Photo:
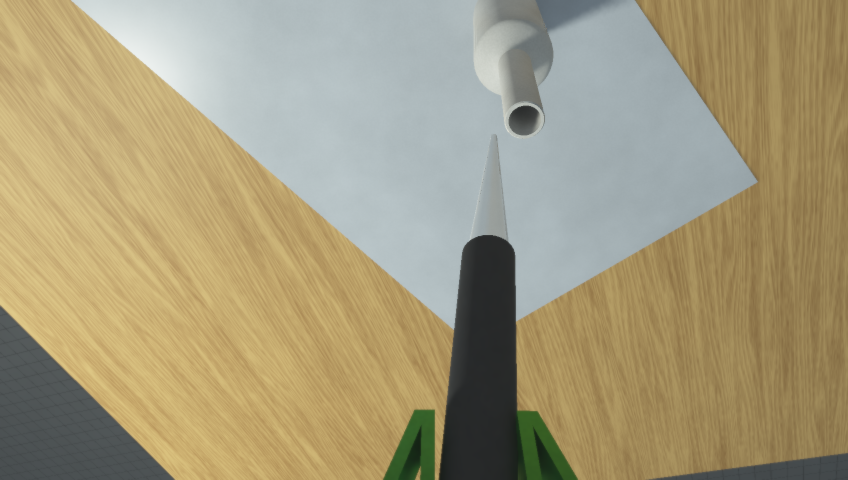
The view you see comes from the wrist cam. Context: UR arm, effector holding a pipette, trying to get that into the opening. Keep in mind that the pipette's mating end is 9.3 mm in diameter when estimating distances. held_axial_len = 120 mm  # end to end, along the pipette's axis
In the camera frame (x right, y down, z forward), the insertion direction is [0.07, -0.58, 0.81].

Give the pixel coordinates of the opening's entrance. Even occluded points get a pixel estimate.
(524, 120)
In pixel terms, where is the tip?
(493, 136)
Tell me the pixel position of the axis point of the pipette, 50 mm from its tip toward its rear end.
(489, 239)
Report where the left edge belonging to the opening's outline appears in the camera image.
(508, 123)
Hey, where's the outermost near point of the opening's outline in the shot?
(523, 105)
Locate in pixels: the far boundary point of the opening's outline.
(526, 135)
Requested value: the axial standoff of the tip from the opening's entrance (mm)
25.8 mm
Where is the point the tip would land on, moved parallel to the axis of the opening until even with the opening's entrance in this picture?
(491, 102)
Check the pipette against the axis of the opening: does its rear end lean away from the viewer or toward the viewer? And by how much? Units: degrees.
Away, 2 deg
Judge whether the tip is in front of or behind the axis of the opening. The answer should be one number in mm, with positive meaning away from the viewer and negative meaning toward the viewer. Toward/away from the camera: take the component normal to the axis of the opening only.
-8.2
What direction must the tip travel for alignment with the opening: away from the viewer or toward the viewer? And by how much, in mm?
Away, 8.2 mm
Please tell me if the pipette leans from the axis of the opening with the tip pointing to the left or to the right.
Right
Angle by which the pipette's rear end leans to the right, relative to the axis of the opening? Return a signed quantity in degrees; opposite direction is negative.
-3
